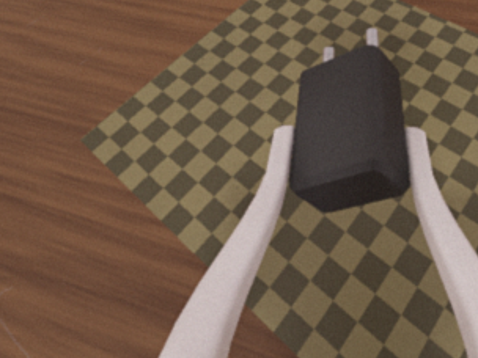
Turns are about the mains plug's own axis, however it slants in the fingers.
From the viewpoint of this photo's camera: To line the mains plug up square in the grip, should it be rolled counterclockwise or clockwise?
Clockwise
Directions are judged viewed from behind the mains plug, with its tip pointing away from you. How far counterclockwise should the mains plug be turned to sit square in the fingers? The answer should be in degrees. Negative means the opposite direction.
-32
